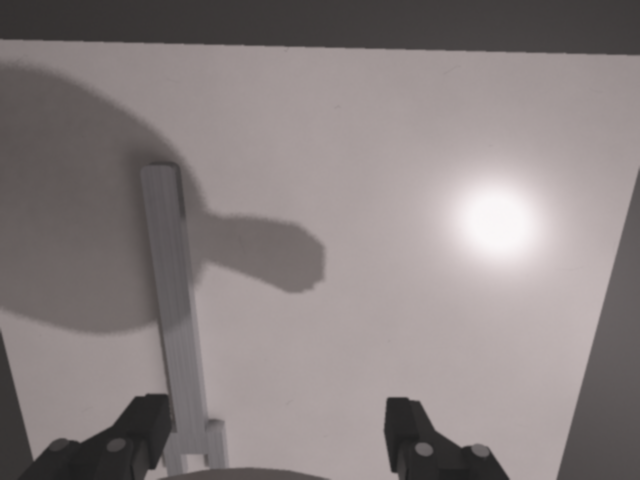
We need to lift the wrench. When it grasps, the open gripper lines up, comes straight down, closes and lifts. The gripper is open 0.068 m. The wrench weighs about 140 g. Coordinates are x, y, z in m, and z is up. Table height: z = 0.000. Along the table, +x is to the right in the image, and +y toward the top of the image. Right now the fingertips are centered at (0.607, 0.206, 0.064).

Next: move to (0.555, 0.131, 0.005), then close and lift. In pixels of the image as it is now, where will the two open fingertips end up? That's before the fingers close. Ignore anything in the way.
(117, 450) and (255, 452)

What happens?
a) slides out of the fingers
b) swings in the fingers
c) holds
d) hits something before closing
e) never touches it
c
